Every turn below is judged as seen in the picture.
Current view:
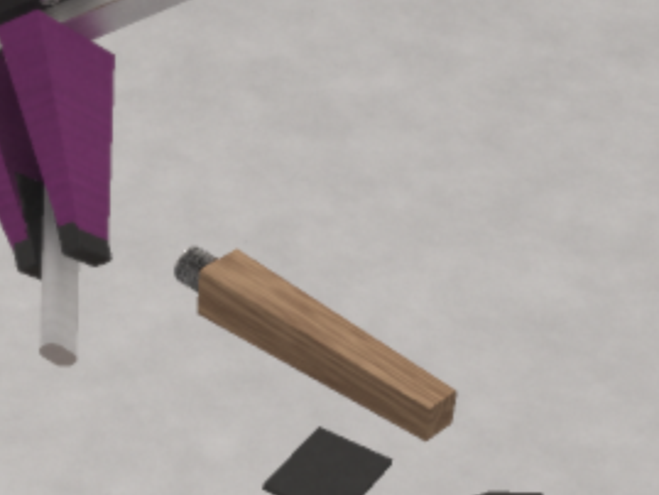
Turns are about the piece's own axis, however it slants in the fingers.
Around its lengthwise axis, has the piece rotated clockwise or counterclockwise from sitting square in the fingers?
counterclockwise
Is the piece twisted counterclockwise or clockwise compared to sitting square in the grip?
counterclockwise
